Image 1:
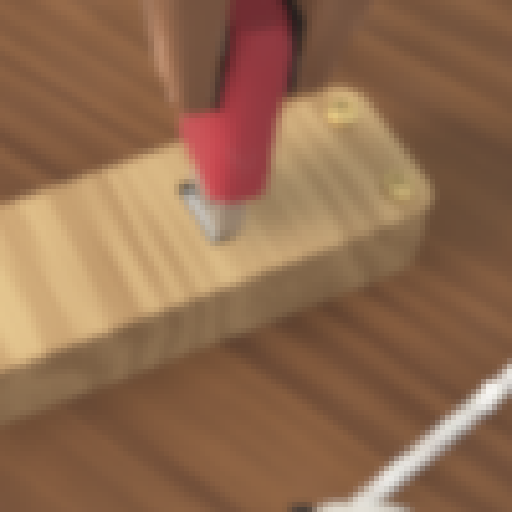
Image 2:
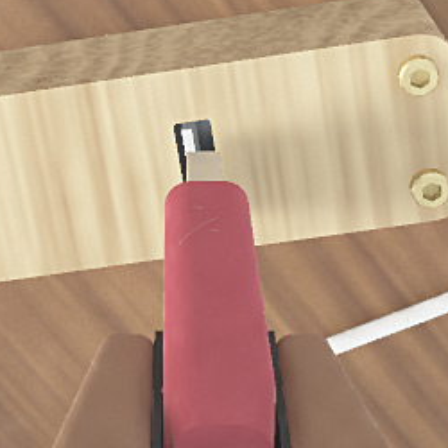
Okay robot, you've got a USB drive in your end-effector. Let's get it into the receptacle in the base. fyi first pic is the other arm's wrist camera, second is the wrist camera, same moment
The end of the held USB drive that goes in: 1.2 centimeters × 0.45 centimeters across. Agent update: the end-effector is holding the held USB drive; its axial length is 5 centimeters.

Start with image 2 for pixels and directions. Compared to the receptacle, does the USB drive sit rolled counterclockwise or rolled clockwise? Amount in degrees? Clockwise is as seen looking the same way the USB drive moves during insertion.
9 degrees clockwise
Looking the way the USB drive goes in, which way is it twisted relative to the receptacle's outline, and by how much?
Clockwise, 9°
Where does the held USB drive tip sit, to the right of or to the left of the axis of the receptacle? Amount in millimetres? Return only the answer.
0.5 mm right
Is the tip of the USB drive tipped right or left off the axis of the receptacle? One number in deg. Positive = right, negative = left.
-1
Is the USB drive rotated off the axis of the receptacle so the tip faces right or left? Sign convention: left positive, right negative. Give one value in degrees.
+1
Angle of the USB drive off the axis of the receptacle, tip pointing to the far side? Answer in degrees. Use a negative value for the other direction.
+1
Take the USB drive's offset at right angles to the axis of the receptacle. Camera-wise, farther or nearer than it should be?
Farther
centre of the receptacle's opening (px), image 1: [206, 210]
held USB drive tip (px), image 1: [216, 206]
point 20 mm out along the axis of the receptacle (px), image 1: [217, 135]
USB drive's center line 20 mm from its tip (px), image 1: [228, 127]
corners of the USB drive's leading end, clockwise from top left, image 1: [190, 179], [216, 174], [242, 233], [215, 238]
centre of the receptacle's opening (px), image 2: [198, 163]
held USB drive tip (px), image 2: [203, 191]
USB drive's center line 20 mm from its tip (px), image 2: [208, 282]
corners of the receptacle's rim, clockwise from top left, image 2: [172, 124], [210, 118], [223, 201], [187, 206]
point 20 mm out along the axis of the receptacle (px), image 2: [201, 248]
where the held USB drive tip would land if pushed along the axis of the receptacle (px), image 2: [202, 176]
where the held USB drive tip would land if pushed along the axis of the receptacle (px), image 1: [214, 220]
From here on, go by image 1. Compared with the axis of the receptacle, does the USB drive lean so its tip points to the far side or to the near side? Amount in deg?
1 degree to the near side
